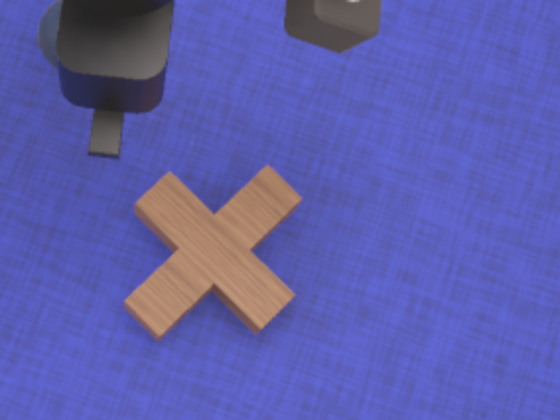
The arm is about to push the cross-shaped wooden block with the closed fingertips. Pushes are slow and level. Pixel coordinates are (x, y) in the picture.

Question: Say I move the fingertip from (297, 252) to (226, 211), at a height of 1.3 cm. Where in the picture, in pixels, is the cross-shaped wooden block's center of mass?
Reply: (212, 253)

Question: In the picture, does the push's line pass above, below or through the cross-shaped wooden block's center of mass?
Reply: Above it

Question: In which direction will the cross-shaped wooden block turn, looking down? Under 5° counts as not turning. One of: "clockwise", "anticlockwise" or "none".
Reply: anticlockwise
